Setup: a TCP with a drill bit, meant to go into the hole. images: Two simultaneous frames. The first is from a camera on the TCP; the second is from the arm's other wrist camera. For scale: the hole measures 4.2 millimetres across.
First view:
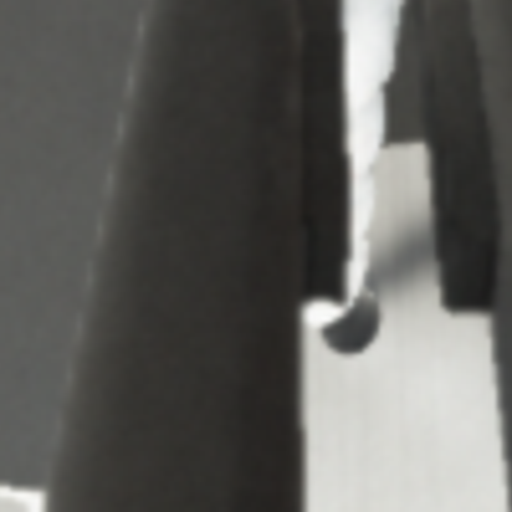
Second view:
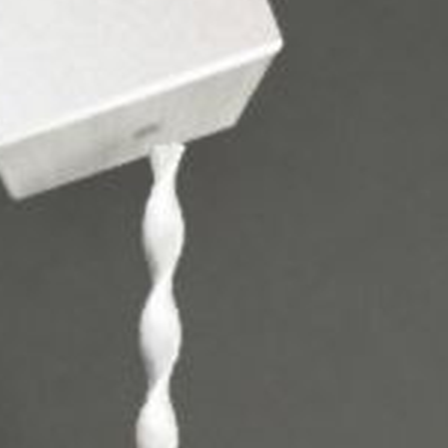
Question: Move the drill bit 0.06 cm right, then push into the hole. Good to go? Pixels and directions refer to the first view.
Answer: Not yet. Tilt the drill bit's rear end 21 deg left, pivoting on its leading end. Then make that move, and guide it straight in.
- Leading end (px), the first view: (332, 306)
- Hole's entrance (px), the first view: (350, 319)
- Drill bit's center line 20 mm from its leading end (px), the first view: (348, 157)
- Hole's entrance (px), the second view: (151, 129)
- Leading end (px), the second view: (165, 146)
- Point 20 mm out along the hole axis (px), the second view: (229, 348)
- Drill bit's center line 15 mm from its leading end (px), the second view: (159, 319)
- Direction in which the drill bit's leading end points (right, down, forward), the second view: [0.04, -1.00, 0.04]
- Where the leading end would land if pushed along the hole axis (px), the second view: (158, 127)
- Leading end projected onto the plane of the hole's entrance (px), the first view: (340, 316)

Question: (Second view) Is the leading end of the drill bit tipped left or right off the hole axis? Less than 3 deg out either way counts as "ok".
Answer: Right

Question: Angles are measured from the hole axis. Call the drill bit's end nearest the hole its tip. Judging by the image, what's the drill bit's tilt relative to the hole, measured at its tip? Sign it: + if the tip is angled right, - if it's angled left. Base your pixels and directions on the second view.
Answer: 21°

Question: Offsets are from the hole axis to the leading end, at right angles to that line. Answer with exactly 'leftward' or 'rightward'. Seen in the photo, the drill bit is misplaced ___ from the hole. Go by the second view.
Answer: rightward

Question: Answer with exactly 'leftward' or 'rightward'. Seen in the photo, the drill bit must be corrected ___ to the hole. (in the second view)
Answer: leftward
